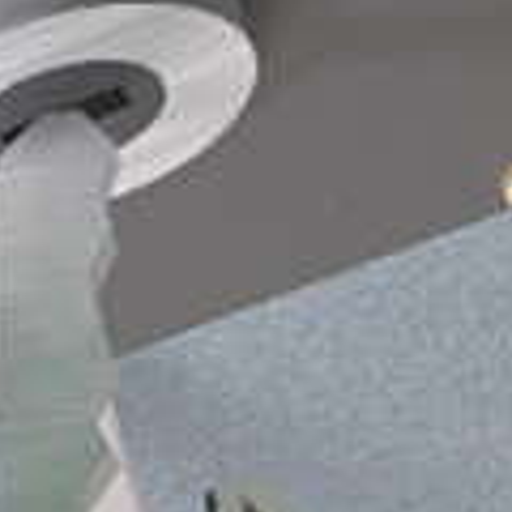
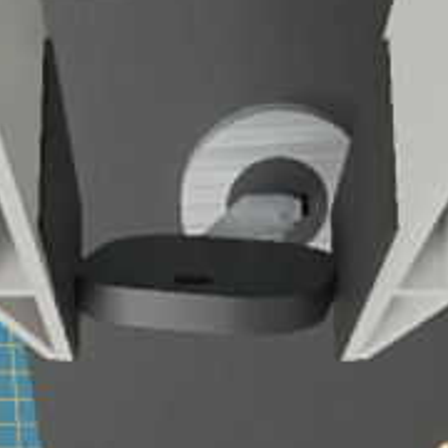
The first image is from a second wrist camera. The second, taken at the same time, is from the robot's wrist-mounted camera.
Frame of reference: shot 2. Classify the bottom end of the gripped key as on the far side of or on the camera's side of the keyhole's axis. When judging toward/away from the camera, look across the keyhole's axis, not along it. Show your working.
Shot 2: tip at [277, 204], keyhole at [277, 206]
Shot 1: tip at [64, 123], keyhole at [64, 119]
Let g be the gap along the axis, d the offset away from shot 2's camera, and s the offset to the right in shot 2
s ≈ 0.1 mm
In shot 2 it looks -0.3 mm out along the axis: 0.35 g + 0.94 d = -0.3
In shot 1 it looks 0.3 mm out along the axis: 0.88 g + 0.44 d - 0.16 s = 0.3
Solving: g = 0.6 mm, d = -0.6 mm
Answer: Camera's side
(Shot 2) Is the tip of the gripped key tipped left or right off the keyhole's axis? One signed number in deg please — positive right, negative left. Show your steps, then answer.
Tip at [277, 204]
50 mm back along its center line: [199, 289]
If it were straight, that would be at [309, 368]
The difference has a component of 91.8 px left
At about 9.67 px/mm, that's 91.8 / 9.67 = 9.5 mm
Its rear end leans asin(9.5 / 50) = 11° that way, so its tip points right
Answer: 11
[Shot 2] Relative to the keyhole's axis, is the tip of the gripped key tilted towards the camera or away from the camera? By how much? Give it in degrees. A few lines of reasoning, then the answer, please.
Tip at [277, 204]
50 mm back along its center line: [199, 289]
If it were straight, that would be at [309, 368]
The difference has a component of 91.0 px towards the camera
At about 8.66 px/mm, that's 91.0 / 8.66 = 10.5 mm
Its rear end leans asin(10.5 / 50) = 12° that way, so its tip points away from the camera
Answer: 12° away
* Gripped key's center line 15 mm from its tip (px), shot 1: [60, 313]
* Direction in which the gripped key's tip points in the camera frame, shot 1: [0.02, -0.93, 0.38]
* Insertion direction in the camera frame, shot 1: [-0.25, -0.93, 0.28]
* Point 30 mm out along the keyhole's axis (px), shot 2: [293, 293]
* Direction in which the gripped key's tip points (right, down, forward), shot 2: [0.24, -0.38, 0.89]
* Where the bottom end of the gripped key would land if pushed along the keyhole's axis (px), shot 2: [277, 202]
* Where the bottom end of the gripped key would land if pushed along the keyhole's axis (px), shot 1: [62, 115]
